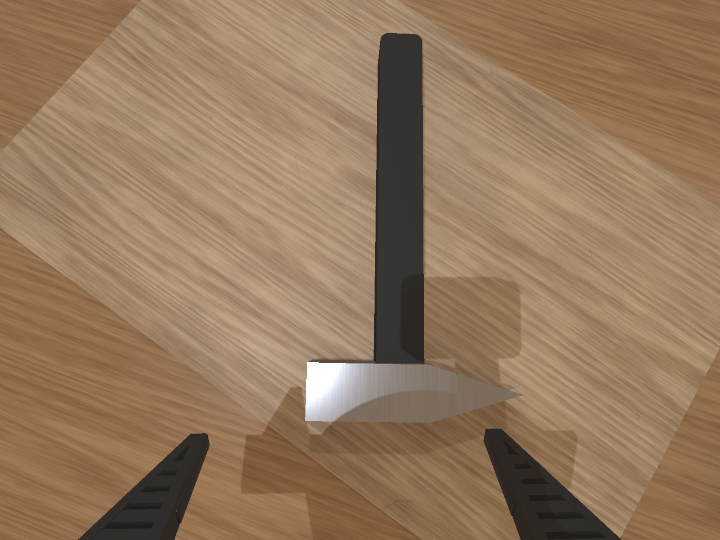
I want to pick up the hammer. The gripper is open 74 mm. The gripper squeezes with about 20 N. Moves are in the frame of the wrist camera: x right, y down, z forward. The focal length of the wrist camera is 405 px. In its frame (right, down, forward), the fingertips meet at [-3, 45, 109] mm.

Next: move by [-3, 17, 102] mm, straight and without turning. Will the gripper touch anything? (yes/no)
yes
